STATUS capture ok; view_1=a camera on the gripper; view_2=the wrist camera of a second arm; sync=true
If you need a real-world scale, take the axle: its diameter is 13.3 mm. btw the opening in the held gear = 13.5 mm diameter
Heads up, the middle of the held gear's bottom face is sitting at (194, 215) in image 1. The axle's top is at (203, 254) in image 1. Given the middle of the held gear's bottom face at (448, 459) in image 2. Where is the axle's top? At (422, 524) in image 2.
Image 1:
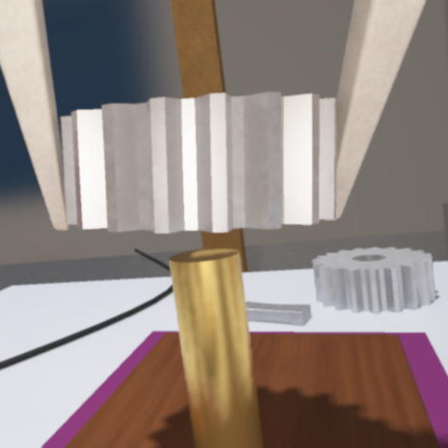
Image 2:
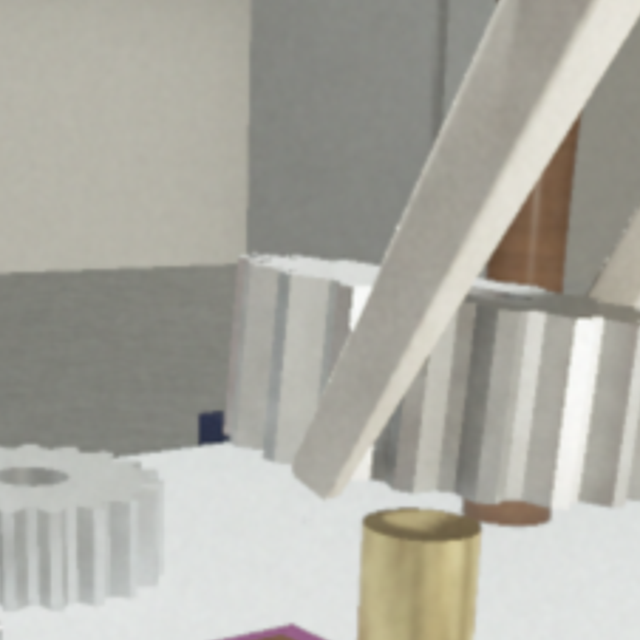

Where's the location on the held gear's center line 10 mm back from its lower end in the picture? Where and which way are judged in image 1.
(193, 160)
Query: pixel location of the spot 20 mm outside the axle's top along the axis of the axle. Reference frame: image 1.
(189, 150)
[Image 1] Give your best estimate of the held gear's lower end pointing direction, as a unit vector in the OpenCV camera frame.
[0.04, 0.99, 0.11]
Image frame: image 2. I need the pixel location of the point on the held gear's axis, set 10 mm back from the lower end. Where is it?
(459, 366)
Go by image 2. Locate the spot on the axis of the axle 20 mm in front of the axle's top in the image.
(432, 342)
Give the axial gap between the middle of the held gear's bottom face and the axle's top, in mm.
8
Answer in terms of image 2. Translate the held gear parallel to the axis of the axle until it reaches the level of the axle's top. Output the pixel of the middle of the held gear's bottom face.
(443, 531)
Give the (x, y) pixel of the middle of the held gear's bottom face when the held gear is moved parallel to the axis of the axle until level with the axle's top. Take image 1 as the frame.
(200, 258)
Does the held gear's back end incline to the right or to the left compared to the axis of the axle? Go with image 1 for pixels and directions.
right
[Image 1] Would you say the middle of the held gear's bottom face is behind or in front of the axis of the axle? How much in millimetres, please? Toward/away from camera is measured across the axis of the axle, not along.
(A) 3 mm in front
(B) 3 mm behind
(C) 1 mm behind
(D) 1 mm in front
A
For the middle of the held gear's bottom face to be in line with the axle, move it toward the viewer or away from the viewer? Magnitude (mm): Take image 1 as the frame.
3 mm away
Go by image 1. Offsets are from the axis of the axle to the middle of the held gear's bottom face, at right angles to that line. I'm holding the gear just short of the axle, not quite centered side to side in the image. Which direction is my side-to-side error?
Leftward.
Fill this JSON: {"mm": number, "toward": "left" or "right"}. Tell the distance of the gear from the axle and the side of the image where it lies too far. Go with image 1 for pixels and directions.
{"mm": 1, "toward": "left"}
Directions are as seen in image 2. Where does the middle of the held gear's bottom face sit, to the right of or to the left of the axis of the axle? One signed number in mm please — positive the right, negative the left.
2
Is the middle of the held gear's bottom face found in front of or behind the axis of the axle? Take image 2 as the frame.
in front
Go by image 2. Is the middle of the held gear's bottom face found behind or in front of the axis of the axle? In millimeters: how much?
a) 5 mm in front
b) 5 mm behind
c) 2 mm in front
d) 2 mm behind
c
